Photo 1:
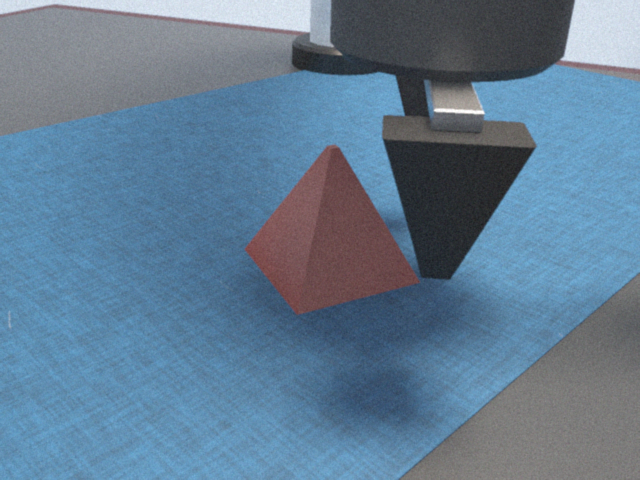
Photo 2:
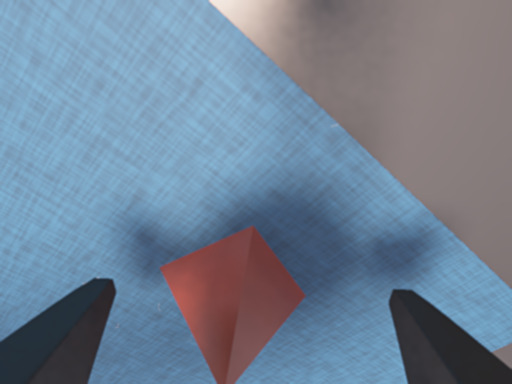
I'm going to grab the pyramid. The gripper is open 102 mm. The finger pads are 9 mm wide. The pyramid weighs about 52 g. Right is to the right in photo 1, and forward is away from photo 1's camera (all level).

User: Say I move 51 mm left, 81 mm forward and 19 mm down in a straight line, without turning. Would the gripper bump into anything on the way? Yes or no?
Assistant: Yes
